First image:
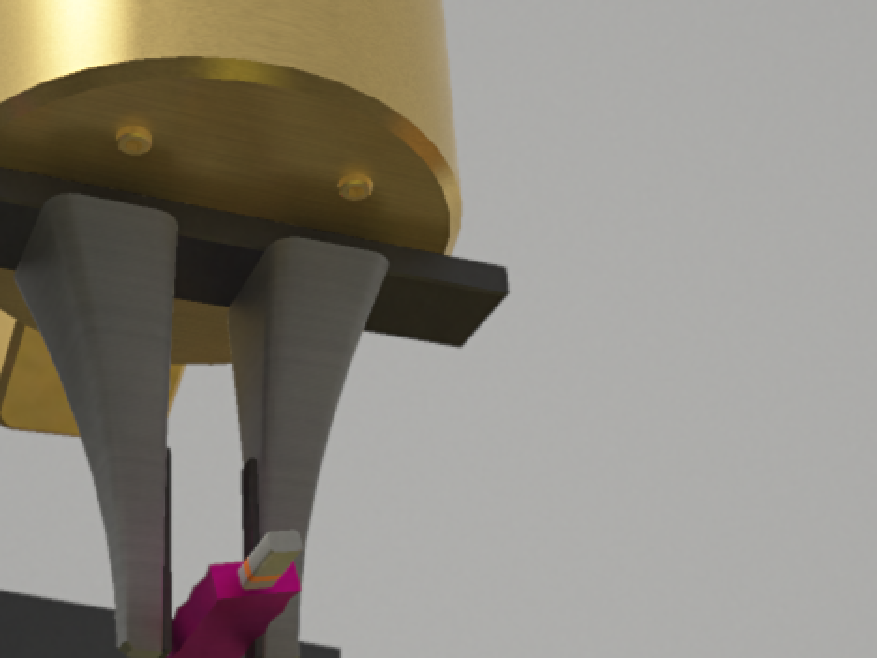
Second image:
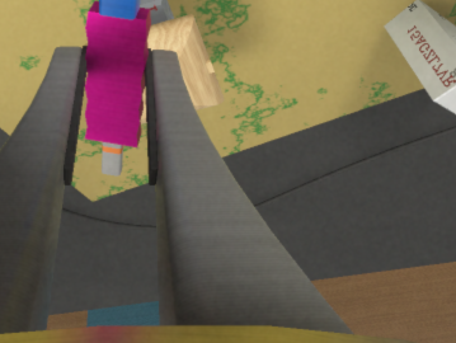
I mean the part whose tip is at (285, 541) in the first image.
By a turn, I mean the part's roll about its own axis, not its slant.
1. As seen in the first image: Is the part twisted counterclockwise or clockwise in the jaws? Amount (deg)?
12 degrees counterclockwise

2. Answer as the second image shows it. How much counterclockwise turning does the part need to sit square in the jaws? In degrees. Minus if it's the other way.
12
